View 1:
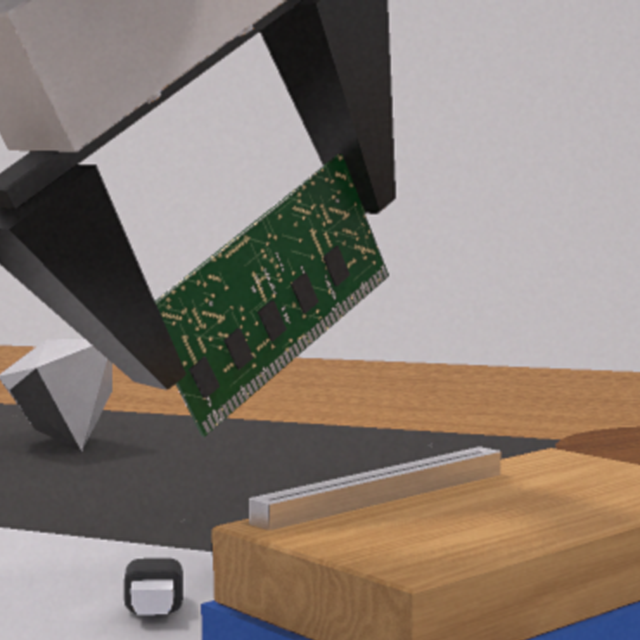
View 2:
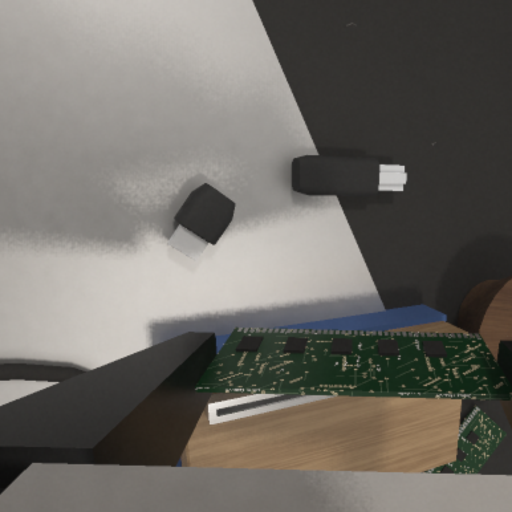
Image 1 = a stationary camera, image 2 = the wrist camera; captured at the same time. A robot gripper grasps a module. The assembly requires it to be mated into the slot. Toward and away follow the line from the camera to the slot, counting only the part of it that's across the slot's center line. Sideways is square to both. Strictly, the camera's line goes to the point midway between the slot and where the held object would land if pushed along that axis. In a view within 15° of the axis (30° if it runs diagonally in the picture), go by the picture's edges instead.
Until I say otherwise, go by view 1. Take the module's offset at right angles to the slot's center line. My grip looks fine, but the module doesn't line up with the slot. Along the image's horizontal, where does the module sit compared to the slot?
To the left of it.
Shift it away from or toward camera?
Toward
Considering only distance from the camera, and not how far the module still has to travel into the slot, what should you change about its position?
Move it closer to the camera
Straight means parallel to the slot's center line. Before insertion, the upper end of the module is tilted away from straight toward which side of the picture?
Left
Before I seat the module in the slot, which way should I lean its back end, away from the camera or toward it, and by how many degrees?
Away from the camera, by 21 degrees.
